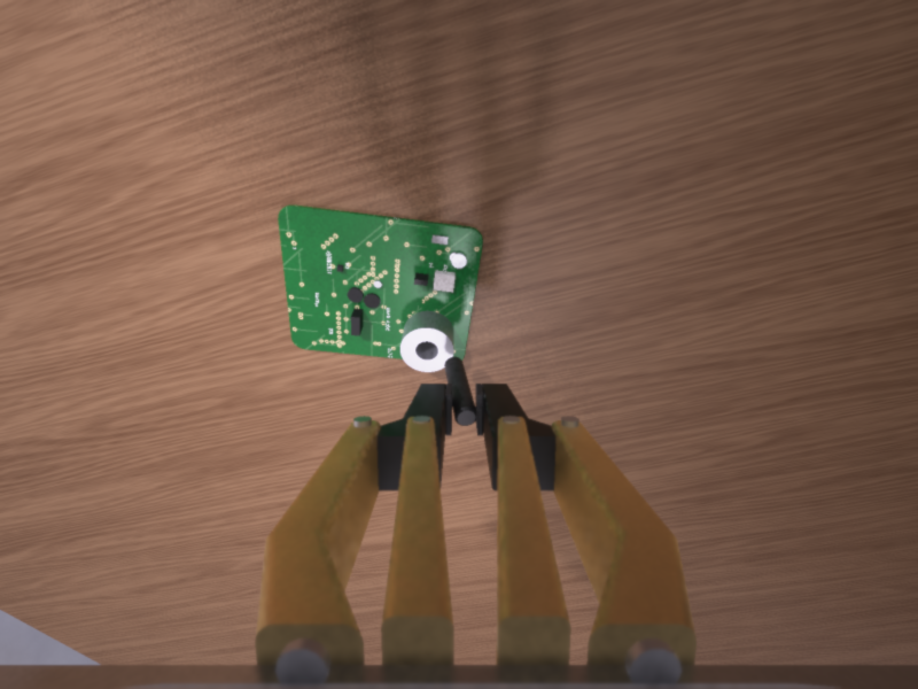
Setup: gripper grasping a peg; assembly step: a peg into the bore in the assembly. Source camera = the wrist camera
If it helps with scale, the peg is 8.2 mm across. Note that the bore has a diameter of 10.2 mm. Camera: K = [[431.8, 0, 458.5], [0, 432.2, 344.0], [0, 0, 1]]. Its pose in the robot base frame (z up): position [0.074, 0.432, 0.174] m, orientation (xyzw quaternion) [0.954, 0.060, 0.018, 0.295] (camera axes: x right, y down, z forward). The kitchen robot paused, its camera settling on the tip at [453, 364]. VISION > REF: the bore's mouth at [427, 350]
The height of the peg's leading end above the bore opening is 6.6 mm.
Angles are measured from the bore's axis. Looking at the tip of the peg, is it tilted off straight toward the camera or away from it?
Away
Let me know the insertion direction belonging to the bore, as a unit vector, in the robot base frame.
[0.00, 0.00, -1.00]
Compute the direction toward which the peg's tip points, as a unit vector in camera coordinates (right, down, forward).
[-0.13, -0.44, 0.89]
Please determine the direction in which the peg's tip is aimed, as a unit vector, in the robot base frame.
[-0.11, -0.15, -0.98]
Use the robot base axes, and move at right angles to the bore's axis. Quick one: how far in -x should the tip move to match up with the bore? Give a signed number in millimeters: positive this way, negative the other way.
12.0
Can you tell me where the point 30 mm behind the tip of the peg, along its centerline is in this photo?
[462, 403]
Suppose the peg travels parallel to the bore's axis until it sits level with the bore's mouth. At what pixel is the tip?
[453, 355]
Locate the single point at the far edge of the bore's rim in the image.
[426, 360]
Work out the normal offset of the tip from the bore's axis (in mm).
12.0 mm
